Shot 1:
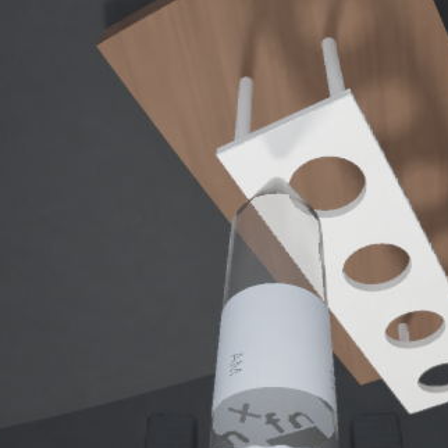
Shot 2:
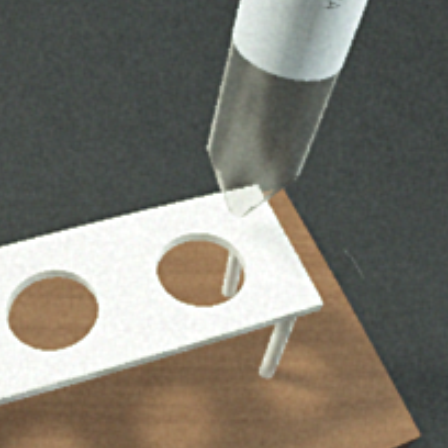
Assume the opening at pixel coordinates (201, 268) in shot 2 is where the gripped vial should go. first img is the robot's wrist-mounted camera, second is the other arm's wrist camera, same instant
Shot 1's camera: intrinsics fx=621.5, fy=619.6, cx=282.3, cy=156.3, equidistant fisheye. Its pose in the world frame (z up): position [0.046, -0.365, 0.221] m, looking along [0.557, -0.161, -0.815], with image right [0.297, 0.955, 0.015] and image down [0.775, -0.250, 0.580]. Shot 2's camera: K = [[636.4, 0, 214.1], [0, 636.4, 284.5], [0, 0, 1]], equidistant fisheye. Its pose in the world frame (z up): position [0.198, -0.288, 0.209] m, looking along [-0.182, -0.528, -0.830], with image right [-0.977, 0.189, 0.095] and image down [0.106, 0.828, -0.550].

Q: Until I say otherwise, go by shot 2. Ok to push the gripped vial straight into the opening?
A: No. Swing the gripped vial's rear end 4° to the left, pivoting on its leading end. Move the gripped vial 7.4 mm to the left and 16.3 mm toward the viewer. Then push it straight in.

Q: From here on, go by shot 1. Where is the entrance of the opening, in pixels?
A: (327, 188)

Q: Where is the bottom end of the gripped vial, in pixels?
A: (277, 185)

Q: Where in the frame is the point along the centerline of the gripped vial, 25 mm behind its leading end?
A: (276, 237)

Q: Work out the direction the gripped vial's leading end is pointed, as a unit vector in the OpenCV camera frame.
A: [0.00, -0.52, 0.85]

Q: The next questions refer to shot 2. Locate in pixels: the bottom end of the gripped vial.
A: (238, 209)

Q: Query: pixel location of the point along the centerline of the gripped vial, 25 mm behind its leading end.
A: (257, 145)

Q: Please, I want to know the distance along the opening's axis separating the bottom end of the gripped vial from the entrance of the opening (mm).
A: 8.3

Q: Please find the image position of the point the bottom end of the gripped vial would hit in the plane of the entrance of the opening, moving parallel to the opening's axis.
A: (234, 227)

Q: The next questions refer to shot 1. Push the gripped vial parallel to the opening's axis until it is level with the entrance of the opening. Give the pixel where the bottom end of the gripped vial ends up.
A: (276, 169)
